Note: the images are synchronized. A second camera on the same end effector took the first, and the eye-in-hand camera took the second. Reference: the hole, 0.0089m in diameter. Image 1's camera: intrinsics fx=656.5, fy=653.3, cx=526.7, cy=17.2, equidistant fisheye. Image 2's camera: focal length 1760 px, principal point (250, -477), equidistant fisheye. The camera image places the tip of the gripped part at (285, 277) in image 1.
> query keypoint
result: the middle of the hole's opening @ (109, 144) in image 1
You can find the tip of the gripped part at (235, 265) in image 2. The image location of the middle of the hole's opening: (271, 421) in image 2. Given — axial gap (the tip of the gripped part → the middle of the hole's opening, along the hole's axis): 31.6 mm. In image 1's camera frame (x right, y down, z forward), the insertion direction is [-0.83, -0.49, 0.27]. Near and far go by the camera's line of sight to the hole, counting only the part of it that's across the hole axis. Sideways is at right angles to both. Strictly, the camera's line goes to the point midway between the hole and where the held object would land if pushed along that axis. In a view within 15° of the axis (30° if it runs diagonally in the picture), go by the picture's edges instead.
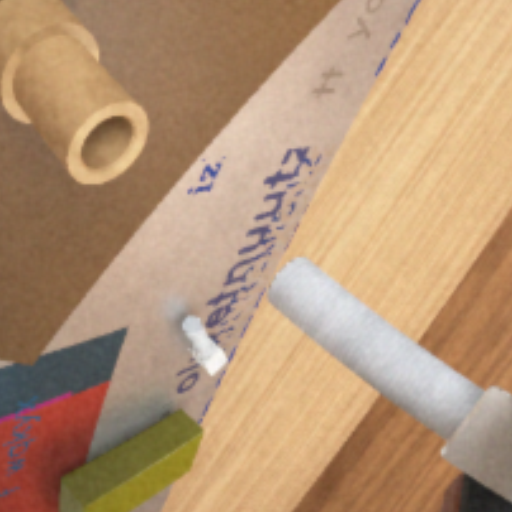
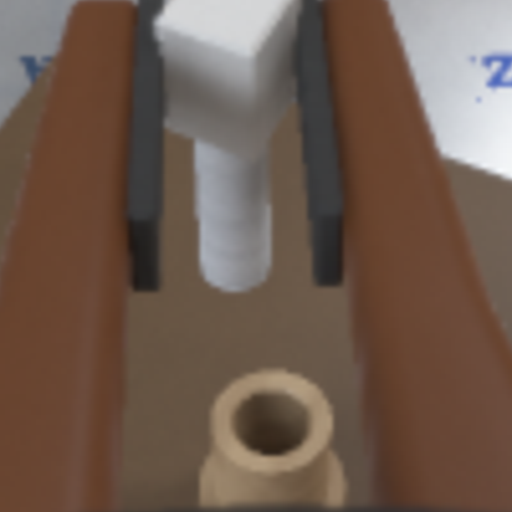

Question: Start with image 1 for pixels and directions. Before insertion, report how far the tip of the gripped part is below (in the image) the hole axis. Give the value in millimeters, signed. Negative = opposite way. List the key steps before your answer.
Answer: Leading end at (285, 277), hole at (109, 144)
Gap along the axis ≈ 31.6 mm
Pushed straight in, it lands at (125, 123)
Its miss has a component of 26.2 px toward the top of the picture
Scale that way ≈ 7.07 px/mm
Offset = 26.2 / 7.07 = 3.7 mm
Answer: -3.7
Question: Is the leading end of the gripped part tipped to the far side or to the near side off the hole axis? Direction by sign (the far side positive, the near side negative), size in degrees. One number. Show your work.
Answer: If it were straight, the gripped part would be seen about 71° from end-on
It's seen about 70° from end-on
Its tail end leans 71 - 70 = 1° to the near side, so its leading end points to the far side
Answer: 1
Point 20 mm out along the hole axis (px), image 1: (199, 240)
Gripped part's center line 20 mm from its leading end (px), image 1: (424, 387)
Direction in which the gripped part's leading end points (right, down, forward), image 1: [-0.83, -0.49, 0.27]
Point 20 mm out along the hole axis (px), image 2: (271, 333)
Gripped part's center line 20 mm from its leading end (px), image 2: (232, 148)
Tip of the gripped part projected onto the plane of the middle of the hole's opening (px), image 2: (240, 411)
